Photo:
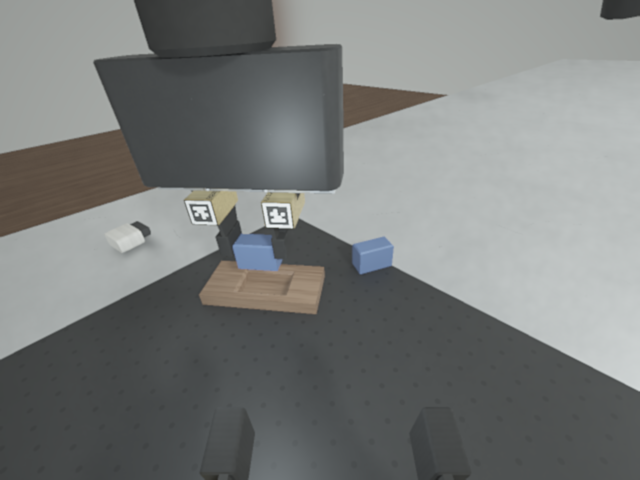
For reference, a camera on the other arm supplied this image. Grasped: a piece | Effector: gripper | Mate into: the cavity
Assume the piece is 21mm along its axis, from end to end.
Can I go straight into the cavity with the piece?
Yes. It's lined up and straight, so push it straight in.
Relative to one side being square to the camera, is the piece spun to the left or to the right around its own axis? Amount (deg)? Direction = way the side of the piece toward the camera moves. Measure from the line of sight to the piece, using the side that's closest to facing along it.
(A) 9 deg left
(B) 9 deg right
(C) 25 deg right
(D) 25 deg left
D
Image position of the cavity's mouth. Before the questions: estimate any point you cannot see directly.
(265, 281)
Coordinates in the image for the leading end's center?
(261, 264)
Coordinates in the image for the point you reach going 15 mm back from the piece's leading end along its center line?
(257, 246)
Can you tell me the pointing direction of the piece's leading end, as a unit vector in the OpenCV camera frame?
[0.05, 0.82, 0.57]
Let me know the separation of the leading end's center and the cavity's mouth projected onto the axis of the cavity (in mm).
16 mm
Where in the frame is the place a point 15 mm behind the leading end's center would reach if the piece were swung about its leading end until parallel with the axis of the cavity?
(257, 246)
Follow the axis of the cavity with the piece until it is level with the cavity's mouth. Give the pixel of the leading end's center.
(265, 281)
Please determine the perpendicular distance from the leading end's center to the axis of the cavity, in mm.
0 mm
